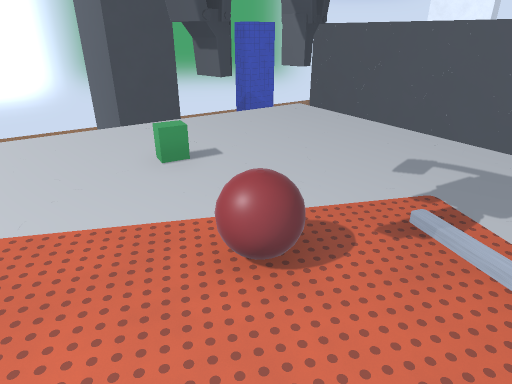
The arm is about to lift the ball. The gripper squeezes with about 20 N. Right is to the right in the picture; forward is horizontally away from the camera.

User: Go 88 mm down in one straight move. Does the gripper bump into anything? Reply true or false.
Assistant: false
